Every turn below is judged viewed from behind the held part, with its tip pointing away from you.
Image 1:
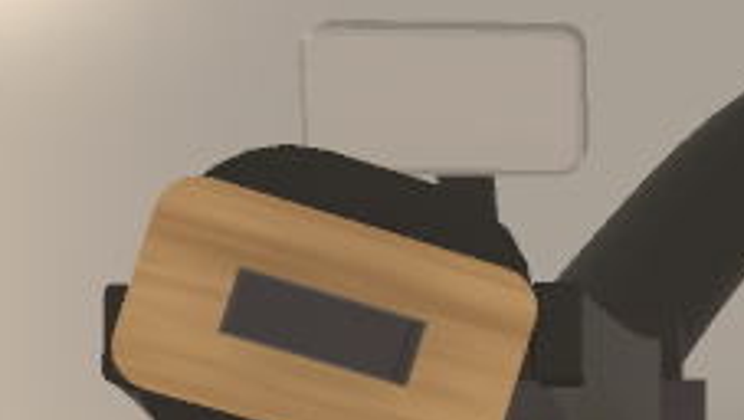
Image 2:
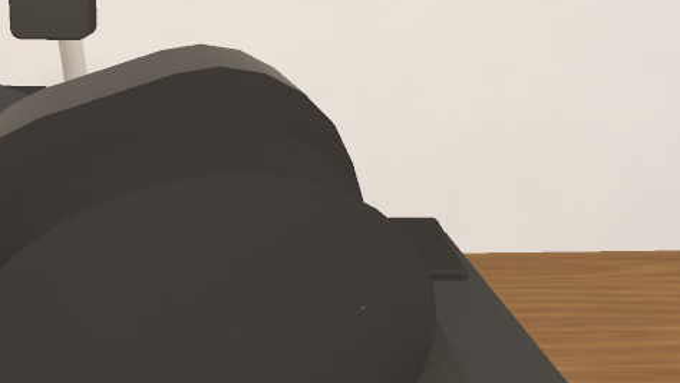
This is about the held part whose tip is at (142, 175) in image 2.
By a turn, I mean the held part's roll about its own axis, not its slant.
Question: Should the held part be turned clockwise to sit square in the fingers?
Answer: Yes
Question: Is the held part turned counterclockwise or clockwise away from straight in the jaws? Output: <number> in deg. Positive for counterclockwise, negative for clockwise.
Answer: +18
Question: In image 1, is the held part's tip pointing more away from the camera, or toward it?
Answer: Toward
